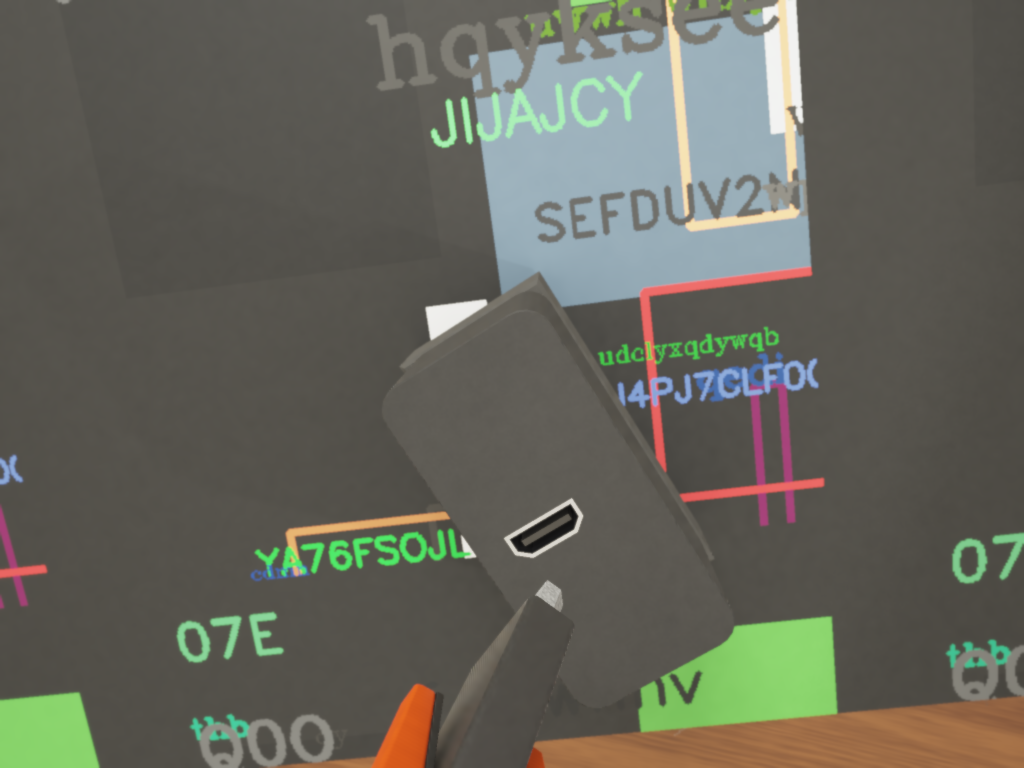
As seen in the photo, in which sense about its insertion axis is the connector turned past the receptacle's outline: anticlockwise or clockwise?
anticlockwise

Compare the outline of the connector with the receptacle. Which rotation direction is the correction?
Clockwise

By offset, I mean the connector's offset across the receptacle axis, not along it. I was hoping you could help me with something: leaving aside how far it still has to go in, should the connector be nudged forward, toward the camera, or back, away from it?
forward

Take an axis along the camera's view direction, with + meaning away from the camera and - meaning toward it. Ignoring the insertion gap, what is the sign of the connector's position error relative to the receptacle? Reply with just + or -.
+

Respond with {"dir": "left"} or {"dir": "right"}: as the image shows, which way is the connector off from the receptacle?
{"dir": "left"}

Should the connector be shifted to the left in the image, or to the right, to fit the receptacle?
It should be shifted to the right.

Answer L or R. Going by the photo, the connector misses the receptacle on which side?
L

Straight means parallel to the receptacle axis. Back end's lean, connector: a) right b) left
b

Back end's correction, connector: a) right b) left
a

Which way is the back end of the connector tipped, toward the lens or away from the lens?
Away from the lens

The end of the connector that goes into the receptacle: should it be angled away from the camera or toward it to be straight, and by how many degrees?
Away from the camera, 5°
